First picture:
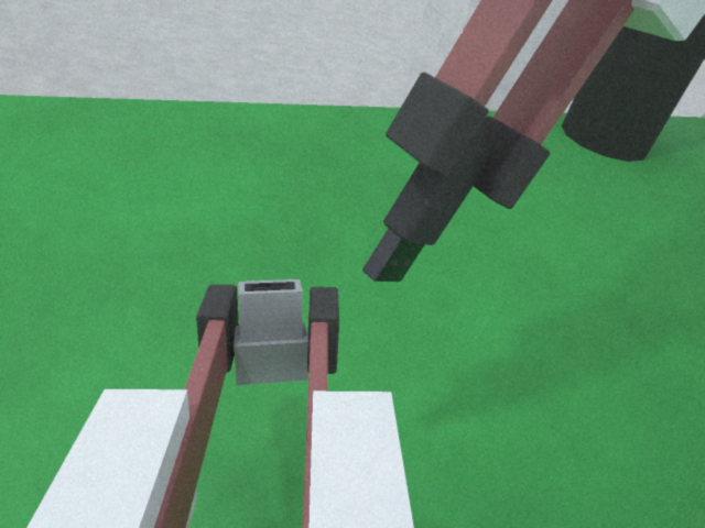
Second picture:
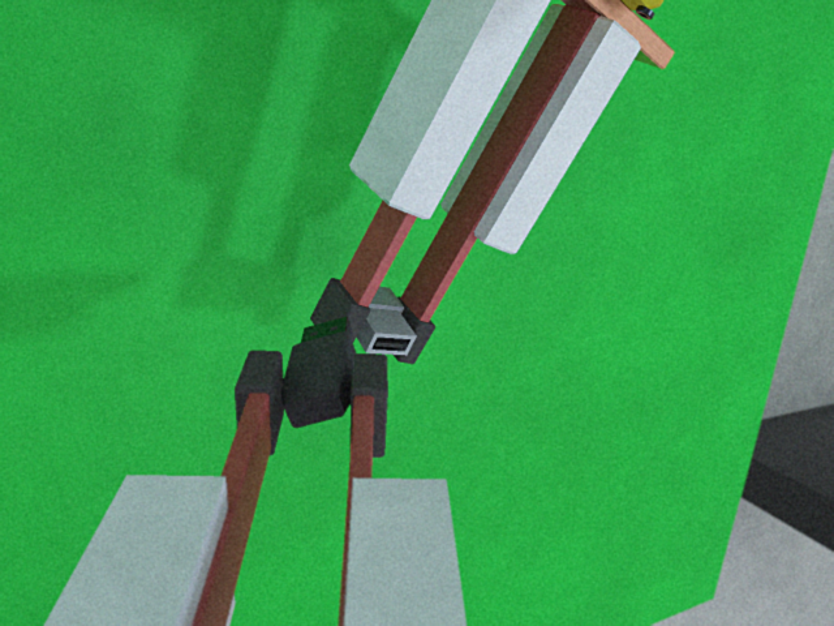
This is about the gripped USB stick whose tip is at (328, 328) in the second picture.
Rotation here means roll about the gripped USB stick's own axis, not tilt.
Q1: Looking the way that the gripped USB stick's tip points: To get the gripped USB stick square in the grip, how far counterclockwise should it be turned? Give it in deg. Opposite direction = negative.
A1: -19

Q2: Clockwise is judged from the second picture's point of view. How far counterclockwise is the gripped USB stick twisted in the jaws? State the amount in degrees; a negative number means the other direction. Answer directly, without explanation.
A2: 19

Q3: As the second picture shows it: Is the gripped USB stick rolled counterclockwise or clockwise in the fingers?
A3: counterclockwise
